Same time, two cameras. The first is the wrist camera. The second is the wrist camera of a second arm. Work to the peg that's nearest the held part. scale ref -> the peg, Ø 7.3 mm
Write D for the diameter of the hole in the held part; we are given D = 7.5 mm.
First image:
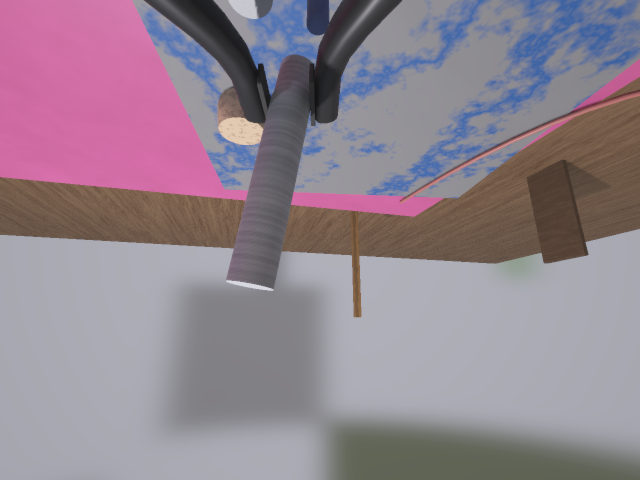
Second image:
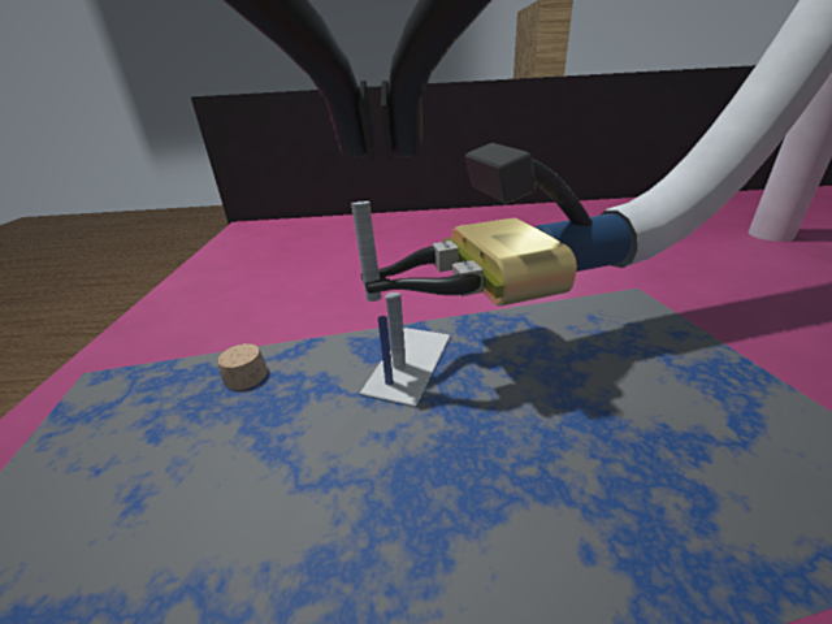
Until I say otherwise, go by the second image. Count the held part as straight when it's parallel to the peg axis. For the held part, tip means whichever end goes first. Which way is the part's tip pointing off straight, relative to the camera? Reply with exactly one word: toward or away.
toward
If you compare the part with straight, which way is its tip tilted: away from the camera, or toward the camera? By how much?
Toward the camera, 9 degrees
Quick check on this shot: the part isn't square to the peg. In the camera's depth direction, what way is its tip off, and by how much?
Toward the camera, 9°
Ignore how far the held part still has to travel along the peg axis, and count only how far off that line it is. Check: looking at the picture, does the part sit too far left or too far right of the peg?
Too far left
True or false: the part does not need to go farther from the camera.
True
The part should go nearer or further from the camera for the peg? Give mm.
Nearer, 6 mm.
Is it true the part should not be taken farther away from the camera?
Yes
